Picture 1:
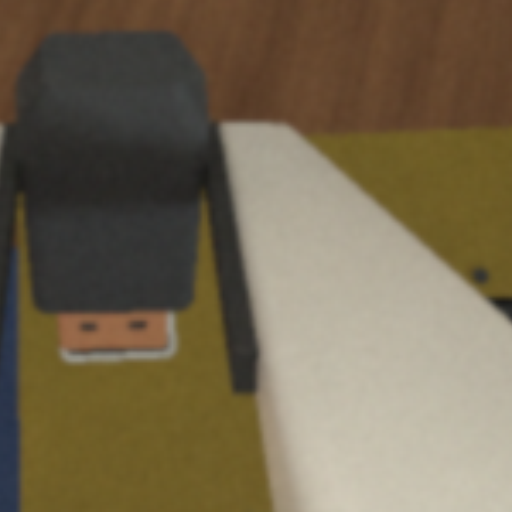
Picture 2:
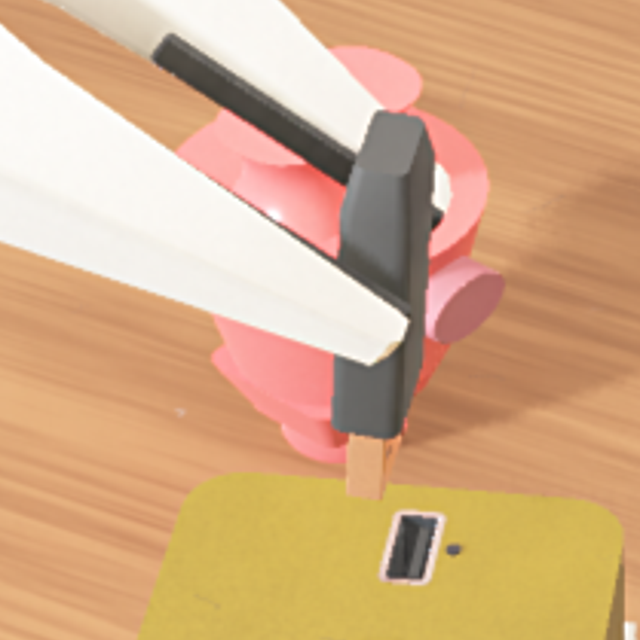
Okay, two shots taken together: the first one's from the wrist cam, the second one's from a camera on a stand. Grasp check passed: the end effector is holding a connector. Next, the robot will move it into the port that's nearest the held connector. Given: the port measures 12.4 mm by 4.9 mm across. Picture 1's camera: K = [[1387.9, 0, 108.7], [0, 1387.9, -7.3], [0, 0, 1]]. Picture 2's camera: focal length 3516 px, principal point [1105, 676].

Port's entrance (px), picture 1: [117, 333]
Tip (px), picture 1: [112, 331]
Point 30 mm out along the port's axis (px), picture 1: [117, 227]
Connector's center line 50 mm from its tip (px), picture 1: [111, 62]
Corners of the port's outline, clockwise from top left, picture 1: [66, 316], [166, 312], [169, 350], [67, 355]
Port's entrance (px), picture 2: [412, 547]
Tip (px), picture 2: [373, 468]
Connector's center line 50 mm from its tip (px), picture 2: [390, 145]
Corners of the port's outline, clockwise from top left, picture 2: [401, 514], [439, 517], [423, 581], [384, 578]
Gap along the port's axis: 12.1 mm
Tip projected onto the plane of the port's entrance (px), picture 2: [378, 540]
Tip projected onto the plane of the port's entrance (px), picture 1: [113, 368]
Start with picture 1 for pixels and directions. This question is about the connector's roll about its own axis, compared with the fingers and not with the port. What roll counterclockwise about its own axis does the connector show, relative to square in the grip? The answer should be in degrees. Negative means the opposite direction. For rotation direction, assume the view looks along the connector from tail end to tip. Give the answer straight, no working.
1
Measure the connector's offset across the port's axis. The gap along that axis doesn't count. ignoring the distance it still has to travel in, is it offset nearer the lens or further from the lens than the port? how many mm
nearer the lens, 4.4 mm
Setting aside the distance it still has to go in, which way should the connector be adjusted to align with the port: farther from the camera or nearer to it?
Farther
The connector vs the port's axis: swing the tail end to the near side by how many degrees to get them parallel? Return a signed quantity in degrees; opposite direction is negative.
6
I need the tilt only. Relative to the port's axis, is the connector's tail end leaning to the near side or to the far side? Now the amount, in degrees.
Far side, 6°
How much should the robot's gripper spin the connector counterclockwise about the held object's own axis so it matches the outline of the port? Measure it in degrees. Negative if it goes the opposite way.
1
